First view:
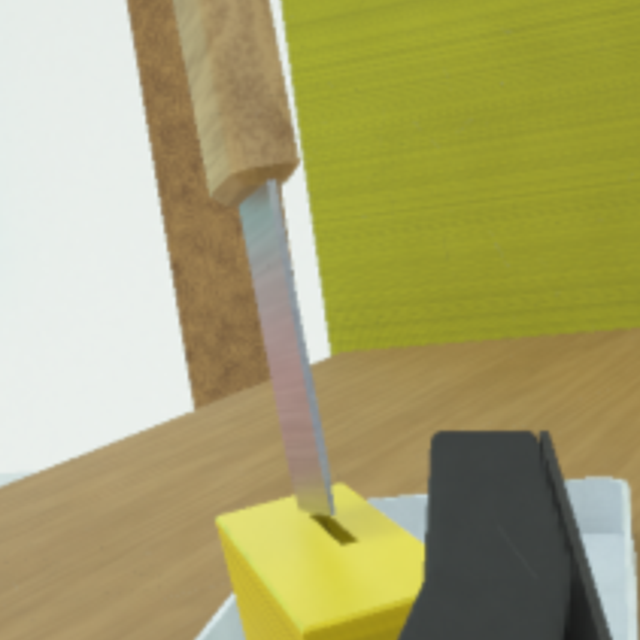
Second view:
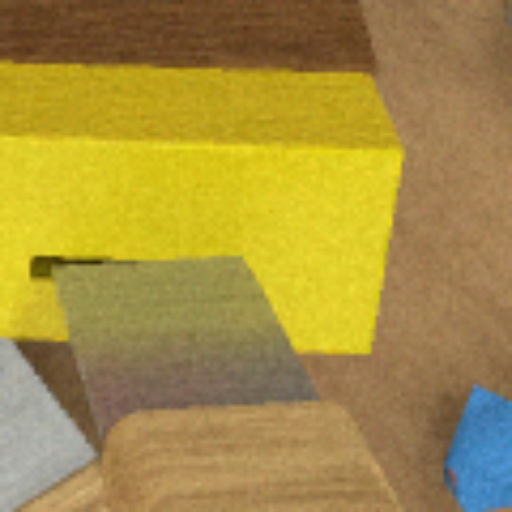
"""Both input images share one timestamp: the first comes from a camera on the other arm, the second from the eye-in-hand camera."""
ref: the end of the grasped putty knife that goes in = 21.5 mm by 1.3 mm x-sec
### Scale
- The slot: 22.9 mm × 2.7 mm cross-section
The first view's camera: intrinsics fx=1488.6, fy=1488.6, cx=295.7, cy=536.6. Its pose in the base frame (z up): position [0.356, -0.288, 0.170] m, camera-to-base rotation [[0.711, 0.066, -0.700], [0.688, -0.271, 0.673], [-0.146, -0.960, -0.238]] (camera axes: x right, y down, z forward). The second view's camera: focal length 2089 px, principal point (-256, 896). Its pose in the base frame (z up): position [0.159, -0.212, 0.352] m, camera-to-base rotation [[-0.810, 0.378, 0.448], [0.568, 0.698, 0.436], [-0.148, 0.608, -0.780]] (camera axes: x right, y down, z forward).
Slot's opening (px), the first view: (332, 527)
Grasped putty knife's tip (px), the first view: (316, 512)
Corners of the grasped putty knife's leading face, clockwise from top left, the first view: (298, 510), (302, 509), (335, 515), (331, 516)
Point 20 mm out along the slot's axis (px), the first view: (303, 399)
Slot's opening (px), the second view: (131, 271)
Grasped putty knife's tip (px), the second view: (146, 263)
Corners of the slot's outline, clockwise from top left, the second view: (31, 255), (236, 264), (233, 287), (29, 279)
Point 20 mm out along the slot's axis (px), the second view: (132, 328)
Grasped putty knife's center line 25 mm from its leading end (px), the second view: (182, 351)
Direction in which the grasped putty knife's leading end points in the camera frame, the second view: [0.00, -0.60, 0.80]
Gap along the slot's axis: 0.0025 m
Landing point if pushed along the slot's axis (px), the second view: (145, 257)
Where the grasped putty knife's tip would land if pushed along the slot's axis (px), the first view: (319, 528)
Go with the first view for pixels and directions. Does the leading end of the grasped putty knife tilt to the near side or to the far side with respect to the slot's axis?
Near side
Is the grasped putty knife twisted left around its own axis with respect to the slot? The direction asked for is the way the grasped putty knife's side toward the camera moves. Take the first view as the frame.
No
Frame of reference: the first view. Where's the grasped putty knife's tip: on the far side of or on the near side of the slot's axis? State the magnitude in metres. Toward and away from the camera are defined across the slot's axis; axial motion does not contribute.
0.0011 m to the far side
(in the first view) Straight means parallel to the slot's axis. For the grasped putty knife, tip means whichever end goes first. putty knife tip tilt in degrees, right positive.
-2.2
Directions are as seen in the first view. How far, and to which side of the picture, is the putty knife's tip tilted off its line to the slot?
2.2° to the left
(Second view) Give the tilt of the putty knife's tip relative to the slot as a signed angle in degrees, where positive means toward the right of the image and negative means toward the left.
-7.9°
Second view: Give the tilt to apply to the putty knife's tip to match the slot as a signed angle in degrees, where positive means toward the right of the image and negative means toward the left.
+7.9°
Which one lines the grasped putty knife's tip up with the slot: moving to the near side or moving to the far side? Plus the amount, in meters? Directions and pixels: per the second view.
0.0015 m to the far side
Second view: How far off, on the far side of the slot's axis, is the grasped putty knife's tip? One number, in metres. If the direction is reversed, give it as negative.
-0.0015
